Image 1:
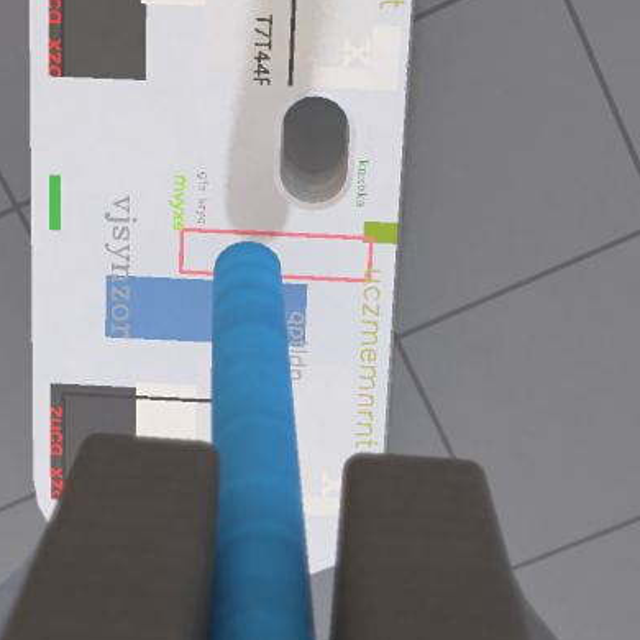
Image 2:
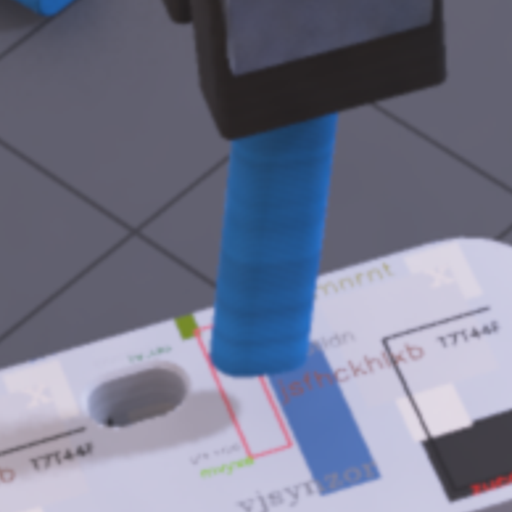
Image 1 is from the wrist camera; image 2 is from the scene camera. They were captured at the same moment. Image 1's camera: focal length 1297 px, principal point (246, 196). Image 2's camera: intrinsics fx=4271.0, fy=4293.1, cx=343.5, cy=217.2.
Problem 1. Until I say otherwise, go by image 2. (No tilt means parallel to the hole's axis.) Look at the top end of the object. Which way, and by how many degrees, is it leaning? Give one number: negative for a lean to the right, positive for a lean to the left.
-10°

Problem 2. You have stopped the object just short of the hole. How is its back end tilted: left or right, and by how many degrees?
Right, 10°

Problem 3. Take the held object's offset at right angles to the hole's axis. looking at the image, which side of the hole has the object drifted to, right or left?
right

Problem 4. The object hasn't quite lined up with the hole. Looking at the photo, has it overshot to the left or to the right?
It has overshot to the right.

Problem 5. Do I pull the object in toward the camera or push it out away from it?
Push it out away from the camera, 3 mm.

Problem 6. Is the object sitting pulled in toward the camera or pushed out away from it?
Pulled in toward the camera, 3 mm.

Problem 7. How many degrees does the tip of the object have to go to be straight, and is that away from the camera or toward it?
7°, away from the camera

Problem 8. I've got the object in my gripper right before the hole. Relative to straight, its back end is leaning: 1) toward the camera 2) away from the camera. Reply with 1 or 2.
2
